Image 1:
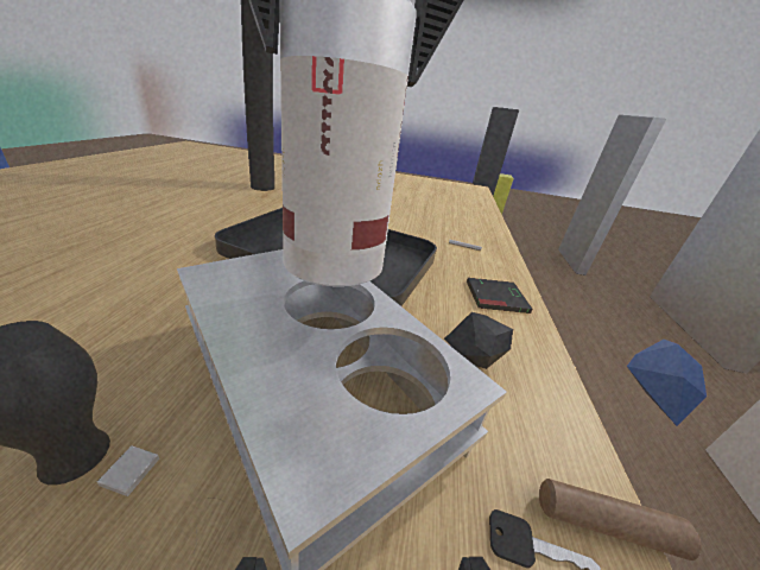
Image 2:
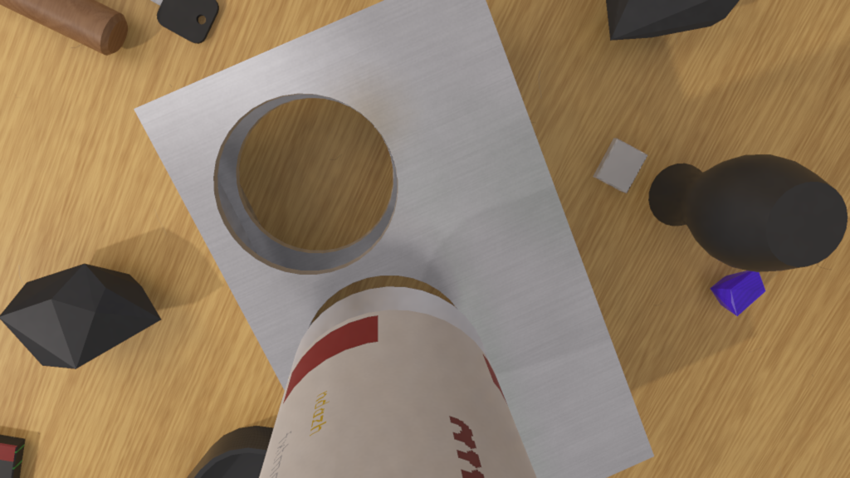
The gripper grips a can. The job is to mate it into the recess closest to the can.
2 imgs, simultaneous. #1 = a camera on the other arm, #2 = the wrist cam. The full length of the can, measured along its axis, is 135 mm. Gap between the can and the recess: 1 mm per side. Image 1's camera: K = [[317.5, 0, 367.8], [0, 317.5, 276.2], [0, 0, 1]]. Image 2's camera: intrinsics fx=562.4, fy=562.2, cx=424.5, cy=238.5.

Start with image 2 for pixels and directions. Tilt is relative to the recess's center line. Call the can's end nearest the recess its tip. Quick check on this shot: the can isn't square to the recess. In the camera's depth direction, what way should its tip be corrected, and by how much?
Away from the camera, 4°
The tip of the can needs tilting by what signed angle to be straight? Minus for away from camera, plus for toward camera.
-4°
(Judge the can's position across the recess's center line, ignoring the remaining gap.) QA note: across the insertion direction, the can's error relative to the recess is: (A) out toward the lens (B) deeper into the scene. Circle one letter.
A
